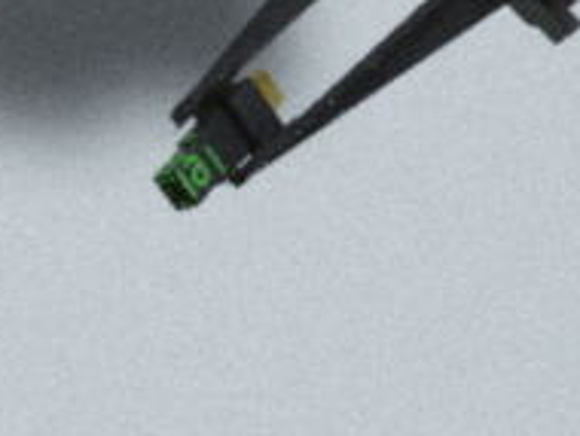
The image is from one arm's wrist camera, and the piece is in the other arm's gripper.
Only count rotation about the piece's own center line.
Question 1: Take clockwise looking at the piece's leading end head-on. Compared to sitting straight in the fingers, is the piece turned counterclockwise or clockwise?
clockwise
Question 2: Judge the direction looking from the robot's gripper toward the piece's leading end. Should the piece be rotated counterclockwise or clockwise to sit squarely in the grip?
clockwise
